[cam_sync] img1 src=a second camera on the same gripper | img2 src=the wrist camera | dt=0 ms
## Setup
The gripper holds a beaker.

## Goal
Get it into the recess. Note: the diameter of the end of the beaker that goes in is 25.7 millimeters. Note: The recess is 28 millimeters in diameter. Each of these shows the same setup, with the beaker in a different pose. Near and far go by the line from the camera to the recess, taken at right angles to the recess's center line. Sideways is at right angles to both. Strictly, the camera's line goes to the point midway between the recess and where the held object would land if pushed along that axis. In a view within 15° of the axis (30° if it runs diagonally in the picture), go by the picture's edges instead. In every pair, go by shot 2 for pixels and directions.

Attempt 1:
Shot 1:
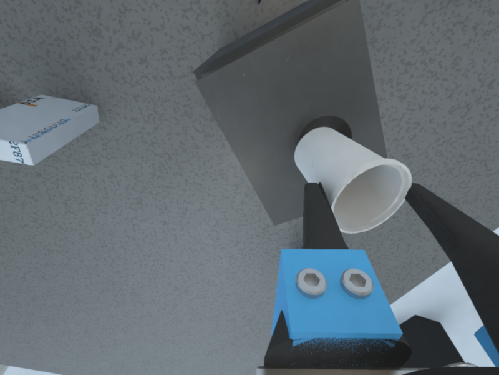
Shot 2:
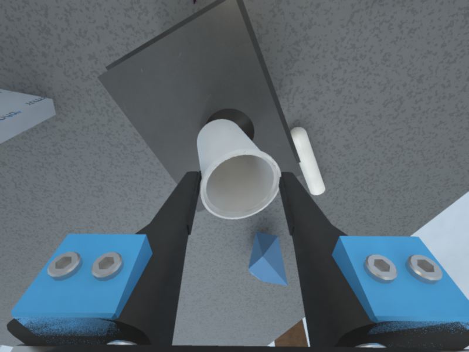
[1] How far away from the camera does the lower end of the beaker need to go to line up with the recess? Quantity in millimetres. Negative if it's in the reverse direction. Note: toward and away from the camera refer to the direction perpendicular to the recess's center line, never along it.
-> -2.9
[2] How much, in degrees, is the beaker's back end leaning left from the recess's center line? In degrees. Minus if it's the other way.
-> -15
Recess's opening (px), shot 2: (229, 132)
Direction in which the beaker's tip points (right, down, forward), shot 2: [-0.25, -0.55, 0.79]

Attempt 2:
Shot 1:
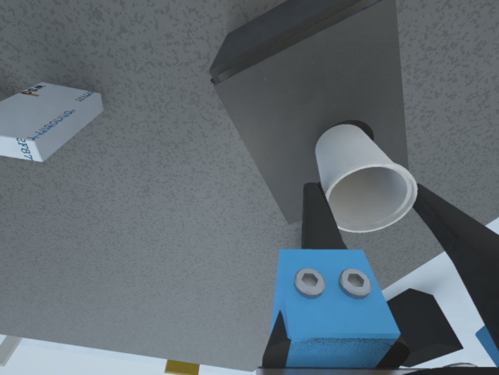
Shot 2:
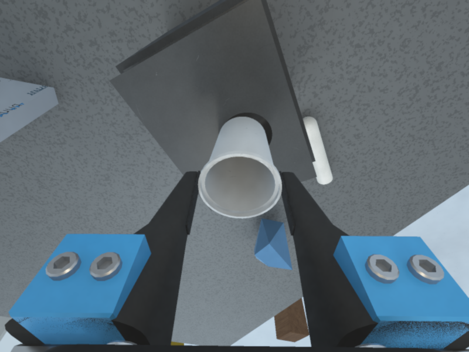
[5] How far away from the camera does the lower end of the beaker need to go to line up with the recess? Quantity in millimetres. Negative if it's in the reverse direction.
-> -0.8
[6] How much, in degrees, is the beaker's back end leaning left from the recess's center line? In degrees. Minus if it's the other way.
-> +2
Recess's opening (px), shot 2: (246, 136)
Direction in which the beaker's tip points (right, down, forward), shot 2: [0.05, -0.60, 0.80]

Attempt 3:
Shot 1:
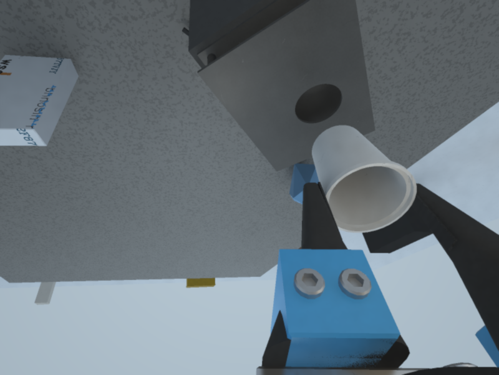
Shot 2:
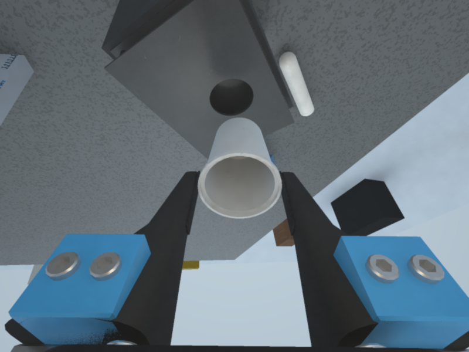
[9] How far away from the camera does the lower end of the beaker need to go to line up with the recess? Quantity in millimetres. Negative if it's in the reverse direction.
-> +0.1
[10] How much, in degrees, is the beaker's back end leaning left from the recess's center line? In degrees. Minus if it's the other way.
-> +4
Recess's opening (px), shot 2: (231, 98)
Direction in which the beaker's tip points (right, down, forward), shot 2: [0.01, -0.59, 0.81]

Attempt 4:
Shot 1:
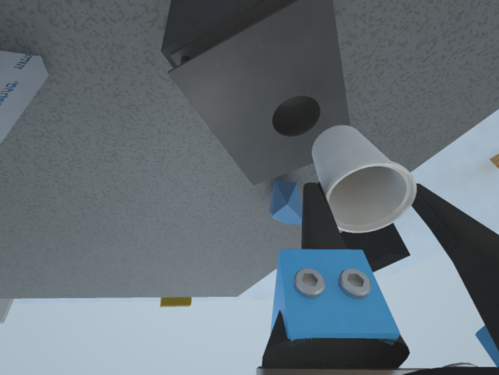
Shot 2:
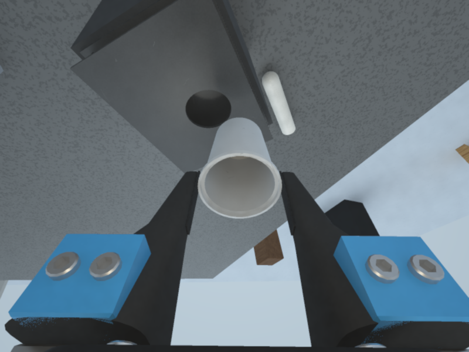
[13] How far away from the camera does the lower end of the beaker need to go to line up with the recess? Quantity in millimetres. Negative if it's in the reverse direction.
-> -1.6
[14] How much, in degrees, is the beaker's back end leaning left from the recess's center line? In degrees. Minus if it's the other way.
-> +6
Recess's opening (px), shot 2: (208, 110)
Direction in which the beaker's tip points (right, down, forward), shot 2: [0.01, -0.59, 0.81]

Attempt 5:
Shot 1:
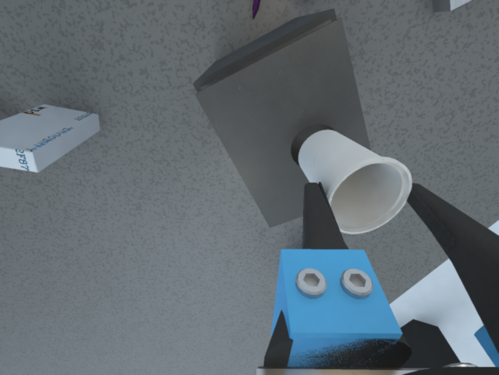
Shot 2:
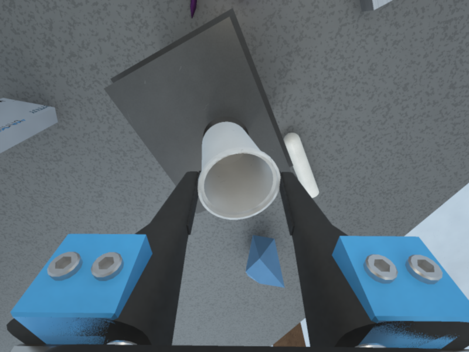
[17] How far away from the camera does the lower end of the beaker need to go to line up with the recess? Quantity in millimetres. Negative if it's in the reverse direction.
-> +2.6
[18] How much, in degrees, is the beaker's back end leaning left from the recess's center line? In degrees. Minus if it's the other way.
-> -9
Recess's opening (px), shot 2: (226, 138)
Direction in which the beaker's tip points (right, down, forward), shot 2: [-0.17, -0.52, 0.84]

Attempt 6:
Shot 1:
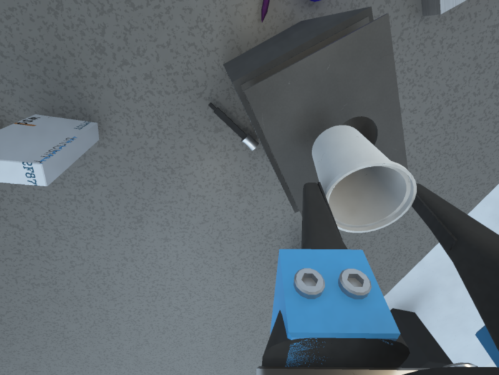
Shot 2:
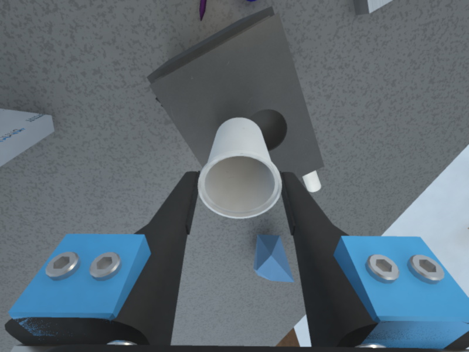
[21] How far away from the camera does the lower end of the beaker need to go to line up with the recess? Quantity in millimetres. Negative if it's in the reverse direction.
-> +12.0
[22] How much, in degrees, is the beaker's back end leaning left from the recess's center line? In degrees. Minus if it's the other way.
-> +10
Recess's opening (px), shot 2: (265, 131)
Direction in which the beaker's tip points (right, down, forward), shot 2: [0.01, -0.59, 0.81]
